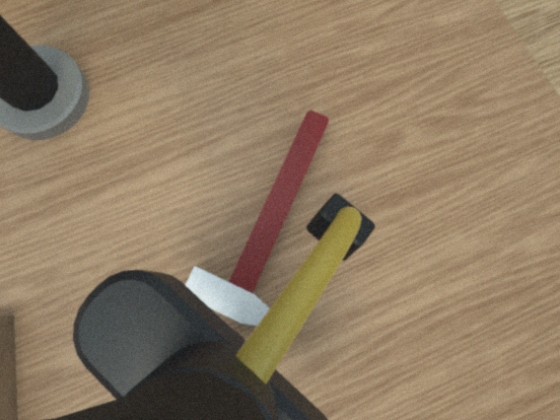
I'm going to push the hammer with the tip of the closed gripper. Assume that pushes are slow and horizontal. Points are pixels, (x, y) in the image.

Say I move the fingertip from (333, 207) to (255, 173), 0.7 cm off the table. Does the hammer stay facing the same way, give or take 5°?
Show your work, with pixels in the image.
In the image, it goes mostly left.
The center of mass is at (236, 288).
The push's line passes above the center of mass.
Pushing left, above the center of mass, turns it counterclockwise.
Answer: No.
